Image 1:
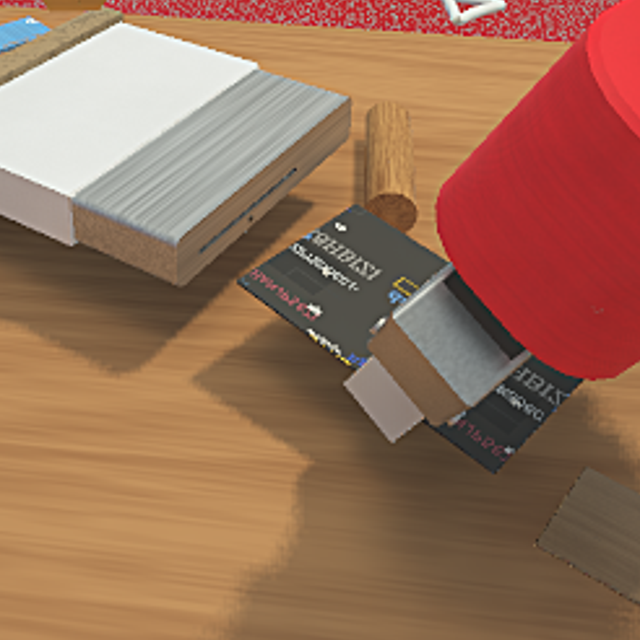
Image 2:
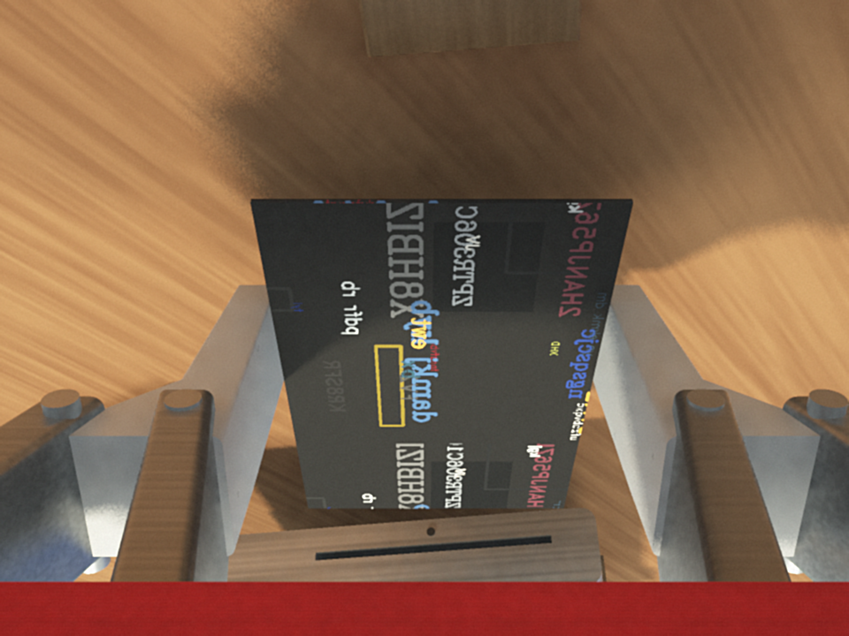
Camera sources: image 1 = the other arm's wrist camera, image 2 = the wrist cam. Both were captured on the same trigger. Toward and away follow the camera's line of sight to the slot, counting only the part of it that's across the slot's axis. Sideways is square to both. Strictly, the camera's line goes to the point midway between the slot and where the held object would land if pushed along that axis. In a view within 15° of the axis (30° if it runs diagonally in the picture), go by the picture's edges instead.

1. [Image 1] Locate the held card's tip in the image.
[298, 240]
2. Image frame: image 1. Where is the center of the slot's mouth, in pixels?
[250, 208]
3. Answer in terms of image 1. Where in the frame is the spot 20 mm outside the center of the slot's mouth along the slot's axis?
[306, 229]
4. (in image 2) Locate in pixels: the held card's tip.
[436, 507]
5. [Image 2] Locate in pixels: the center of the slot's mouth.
[431, 547]
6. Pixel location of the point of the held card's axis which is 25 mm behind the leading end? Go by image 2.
[437, 441]
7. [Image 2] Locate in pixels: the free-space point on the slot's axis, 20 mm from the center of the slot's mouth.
[415, 514]
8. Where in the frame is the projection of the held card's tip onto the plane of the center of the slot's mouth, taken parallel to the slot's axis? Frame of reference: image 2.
[450, 541]
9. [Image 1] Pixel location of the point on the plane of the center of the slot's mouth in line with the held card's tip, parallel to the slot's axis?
[242, 218]
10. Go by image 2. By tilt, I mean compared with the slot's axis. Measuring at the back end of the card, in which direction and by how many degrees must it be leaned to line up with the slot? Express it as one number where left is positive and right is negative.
+12°
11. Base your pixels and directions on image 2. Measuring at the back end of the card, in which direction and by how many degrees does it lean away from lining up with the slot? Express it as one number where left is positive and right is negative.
-12°
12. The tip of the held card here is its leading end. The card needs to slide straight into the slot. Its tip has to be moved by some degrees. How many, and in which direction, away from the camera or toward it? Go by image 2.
2 degrees, away from the camera.
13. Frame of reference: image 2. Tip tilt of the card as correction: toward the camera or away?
As correction, the tip should be tilted 2° away from the camera.
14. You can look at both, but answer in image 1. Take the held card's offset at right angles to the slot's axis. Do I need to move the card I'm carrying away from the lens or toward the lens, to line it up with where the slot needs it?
I need to move it away from the lens.
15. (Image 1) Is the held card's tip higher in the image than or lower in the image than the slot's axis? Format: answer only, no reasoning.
lower
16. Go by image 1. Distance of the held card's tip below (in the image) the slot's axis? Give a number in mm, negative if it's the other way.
3.8
